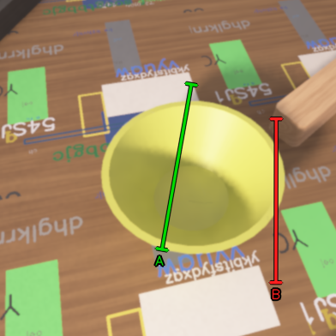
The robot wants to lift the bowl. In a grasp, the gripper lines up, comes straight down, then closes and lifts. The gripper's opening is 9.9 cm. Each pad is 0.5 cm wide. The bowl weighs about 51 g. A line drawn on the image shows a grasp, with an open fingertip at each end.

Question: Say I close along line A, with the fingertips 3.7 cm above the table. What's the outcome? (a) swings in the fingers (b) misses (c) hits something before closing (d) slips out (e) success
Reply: b
